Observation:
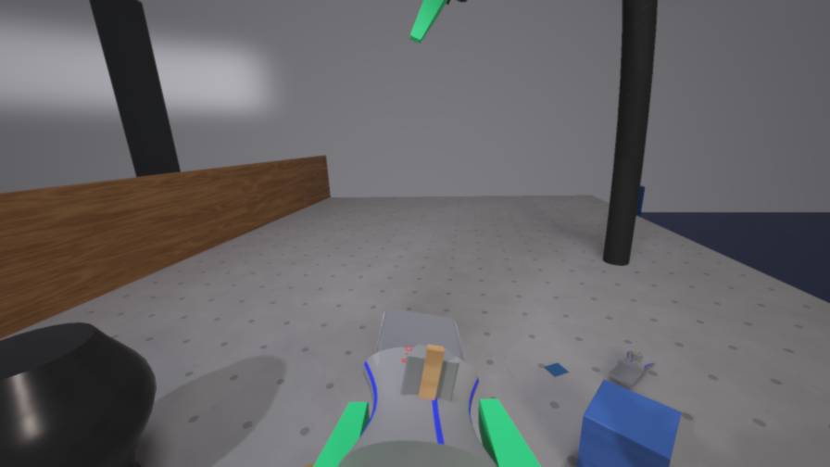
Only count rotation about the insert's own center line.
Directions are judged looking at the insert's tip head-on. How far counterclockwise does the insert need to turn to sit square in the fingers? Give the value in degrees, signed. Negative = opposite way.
-11
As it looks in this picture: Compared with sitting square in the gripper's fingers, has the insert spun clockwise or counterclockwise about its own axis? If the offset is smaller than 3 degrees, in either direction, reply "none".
Clockwise
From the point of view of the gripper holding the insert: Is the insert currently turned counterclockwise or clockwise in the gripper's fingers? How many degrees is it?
Clockwise, 11 degrees
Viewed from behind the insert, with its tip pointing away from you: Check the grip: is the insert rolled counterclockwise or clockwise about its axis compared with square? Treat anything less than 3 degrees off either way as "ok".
Clockwise
